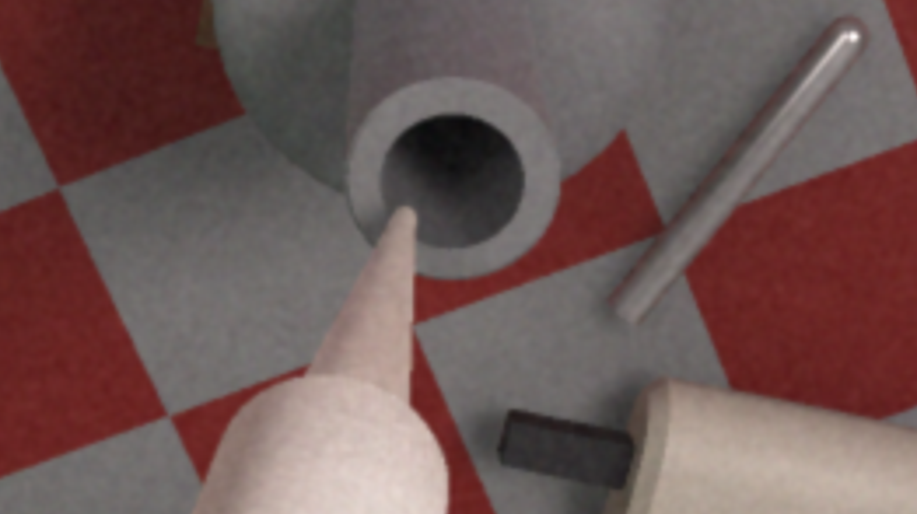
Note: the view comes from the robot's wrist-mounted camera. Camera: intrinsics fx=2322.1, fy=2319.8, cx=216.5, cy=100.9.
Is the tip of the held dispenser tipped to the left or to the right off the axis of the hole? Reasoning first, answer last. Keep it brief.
Tip at x=404, y=217
30 mm back along its center line: x=362, y=369
If it were straight, that would be at x=406, y=379
The difference has a component of 43.2 px to the left
At about 15.22 px/mm, that's 43.2 / 15.22 = 2.8 mm
Its back end leans asin(2.8 / 30) = 5° that way, so its tip points to the right
Final answer: right
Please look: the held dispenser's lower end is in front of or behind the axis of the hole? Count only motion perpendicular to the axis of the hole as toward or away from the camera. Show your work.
Tip at x=404, y=217, hole at x=452, y=181
Gap along the axis ≈ 1.8 mm
Pushed straight in, it lands at x=404, y=209
Its miss has a component of 25.9 px away from the viewer
Scale that way ≈ 11.94 px/mm
Offset = 25.9 / 11.94 = 2.2 mm
Final answer: behind
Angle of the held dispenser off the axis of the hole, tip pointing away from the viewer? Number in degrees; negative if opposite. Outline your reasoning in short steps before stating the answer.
If it were straight, the held dispenser would be seen about 21° from end-on
It's seen about 20° from end-on
Its back end leans 21 - 20 = 1° toward the viewer, so its tip points away from the viewer
Final answer: 1
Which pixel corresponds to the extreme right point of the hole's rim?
x=524, y=179
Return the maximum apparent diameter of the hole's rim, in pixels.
145 px
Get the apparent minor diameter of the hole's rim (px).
134 px
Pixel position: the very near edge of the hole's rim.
x=449, y=113
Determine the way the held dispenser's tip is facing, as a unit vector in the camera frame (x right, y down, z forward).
[0.17, -0.29, 0.94]
